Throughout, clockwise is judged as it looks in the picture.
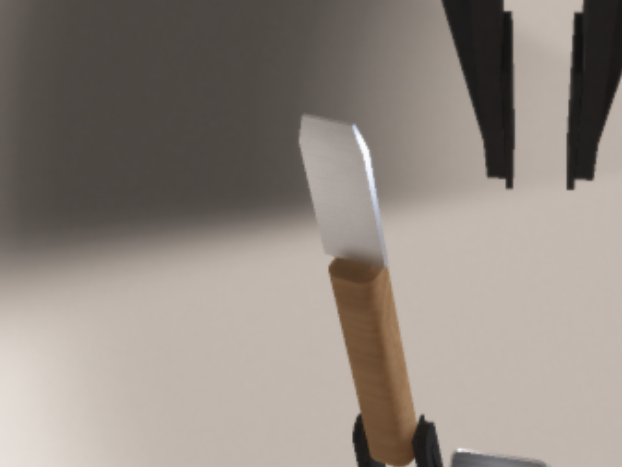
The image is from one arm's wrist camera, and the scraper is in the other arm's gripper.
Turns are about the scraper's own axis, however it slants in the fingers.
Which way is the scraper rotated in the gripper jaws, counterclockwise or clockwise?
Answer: clockwise
